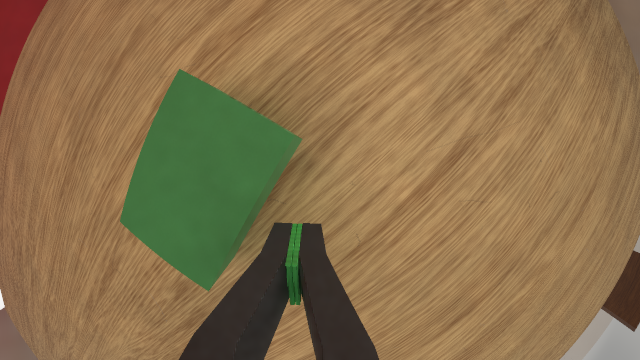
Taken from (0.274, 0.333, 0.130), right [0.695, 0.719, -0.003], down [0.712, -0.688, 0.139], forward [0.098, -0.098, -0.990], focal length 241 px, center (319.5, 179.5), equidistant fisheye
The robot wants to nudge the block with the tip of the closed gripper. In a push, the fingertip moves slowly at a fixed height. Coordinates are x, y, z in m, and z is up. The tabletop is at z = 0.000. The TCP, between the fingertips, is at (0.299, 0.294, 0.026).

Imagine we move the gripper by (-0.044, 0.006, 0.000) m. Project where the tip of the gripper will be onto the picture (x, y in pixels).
(239, 167)

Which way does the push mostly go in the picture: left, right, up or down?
up

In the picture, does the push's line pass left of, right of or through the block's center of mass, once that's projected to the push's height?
Right of it

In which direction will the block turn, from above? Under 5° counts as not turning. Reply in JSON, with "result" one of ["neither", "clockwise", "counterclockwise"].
{"result": "counterclockwise"}
